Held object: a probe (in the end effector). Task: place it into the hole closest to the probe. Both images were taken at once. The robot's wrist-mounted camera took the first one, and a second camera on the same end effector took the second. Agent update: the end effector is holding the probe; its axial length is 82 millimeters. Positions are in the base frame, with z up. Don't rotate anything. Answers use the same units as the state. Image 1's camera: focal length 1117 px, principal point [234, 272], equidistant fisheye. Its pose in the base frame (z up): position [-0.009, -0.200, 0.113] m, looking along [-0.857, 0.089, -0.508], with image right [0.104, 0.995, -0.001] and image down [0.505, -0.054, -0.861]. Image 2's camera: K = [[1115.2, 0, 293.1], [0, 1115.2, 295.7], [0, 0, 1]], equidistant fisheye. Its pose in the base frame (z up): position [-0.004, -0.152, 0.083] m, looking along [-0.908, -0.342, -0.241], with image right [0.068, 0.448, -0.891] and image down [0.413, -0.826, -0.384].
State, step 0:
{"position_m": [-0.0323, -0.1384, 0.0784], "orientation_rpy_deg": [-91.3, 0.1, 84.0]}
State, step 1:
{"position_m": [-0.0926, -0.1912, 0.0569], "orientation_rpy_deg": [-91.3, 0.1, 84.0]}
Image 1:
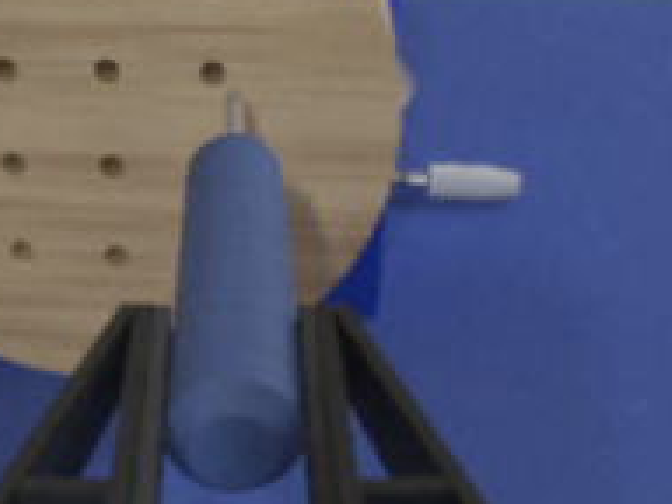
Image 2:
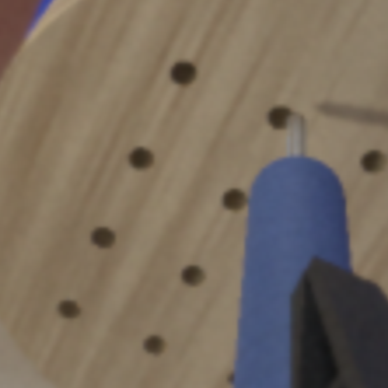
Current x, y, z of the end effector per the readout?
[-0.0926, -0.1912, 0.0569]

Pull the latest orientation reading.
[-91.3, 0.1, 84.0]

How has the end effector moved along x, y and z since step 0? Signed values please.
[-0.0603, -0.0528, -0.0215]

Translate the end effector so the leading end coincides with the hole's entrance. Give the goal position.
[-0.0971, -0.1939, 0.0577]
